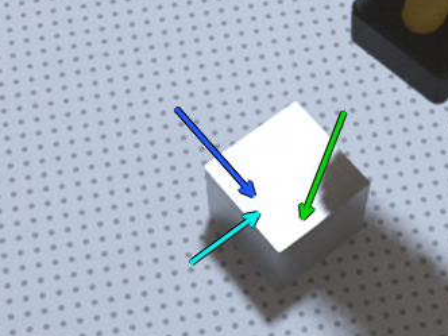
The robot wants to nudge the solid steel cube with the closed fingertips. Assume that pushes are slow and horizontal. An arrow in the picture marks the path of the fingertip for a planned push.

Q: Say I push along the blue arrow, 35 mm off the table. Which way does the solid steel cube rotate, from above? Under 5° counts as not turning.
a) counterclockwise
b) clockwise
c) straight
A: a
